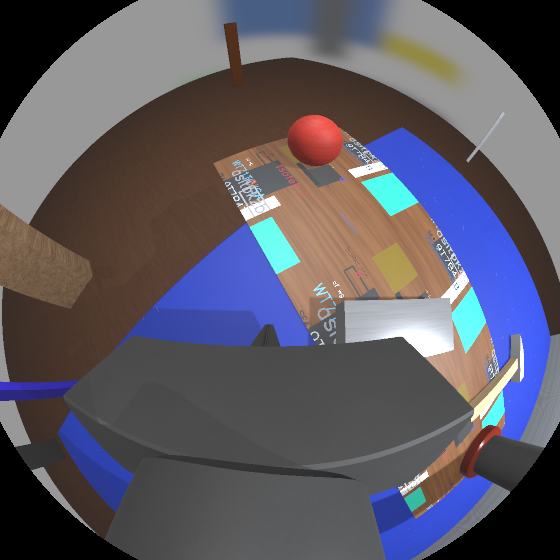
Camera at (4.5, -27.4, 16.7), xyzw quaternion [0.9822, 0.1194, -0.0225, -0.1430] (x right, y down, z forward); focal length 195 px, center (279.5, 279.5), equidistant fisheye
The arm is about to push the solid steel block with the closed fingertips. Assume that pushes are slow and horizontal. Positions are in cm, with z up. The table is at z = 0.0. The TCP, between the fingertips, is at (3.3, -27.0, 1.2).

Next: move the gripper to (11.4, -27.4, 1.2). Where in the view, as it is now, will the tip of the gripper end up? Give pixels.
(363, 353)

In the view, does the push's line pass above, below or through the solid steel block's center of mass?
Below it

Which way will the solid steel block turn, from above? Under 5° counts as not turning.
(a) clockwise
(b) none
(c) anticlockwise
c

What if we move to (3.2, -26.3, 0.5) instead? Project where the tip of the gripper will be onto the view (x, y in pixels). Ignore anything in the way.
(270, 320)

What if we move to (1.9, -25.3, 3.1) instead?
(253, 299)

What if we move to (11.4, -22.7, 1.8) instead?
(374, 297)

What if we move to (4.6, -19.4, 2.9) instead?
(307, 237)
